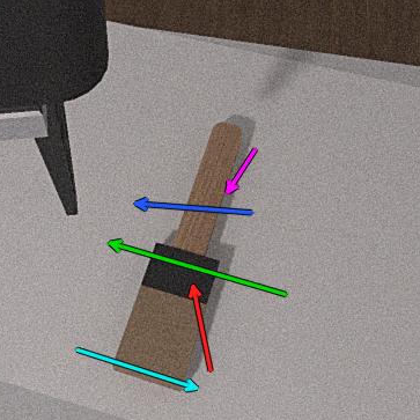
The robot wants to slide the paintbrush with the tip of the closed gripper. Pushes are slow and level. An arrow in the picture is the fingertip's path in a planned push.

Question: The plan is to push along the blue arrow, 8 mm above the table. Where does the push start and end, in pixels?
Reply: From (251, 212) to (136, 203)

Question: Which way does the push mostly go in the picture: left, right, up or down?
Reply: left

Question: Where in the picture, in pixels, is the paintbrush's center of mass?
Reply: (186, 259)

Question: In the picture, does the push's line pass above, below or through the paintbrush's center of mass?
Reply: Above it

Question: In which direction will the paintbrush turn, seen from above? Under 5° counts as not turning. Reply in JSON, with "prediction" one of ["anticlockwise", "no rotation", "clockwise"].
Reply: {"prediction": "anticlockwise"}
